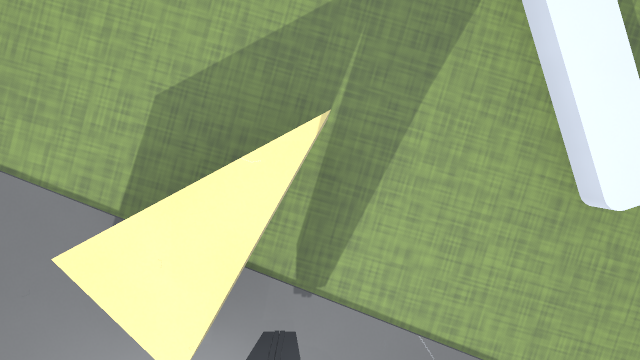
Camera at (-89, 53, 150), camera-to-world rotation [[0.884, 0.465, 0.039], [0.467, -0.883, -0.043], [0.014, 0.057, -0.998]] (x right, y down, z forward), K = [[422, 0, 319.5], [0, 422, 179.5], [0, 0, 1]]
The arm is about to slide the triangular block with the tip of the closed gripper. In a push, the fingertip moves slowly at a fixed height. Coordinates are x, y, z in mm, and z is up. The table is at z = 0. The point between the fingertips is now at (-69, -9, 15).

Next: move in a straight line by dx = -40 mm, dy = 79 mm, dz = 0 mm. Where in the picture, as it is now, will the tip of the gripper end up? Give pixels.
(282, 79)

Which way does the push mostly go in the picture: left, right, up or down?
up

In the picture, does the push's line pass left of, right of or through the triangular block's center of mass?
Right of it

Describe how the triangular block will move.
It slides, and turns counterclockwise by about 20° (seen from above).
